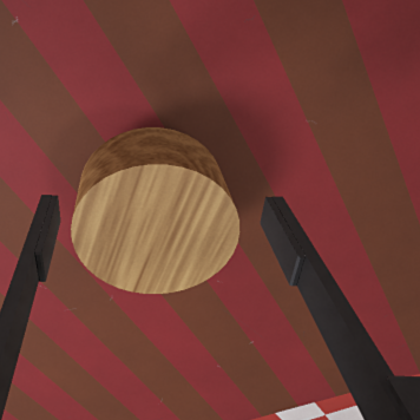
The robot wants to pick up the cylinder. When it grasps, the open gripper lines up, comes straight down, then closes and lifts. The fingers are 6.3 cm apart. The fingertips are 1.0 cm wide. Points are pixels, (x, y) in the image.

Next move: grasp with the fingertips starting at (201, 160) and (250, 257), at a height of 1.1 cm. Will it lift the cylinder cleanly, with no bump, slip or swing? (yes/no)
no
